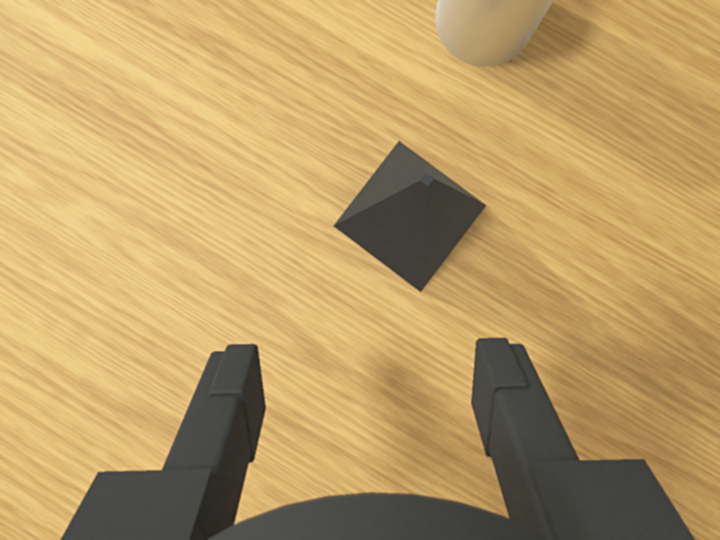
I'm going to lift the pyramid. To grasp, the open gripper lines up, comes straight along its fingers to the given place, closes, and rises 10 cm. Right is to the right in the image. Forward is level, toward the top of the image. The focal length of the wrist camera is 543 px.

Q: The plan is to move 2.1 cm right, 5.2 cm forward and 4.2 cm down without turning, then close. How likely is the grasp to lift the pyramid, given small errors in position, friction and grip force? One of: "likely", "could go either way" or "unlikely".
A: unlikely
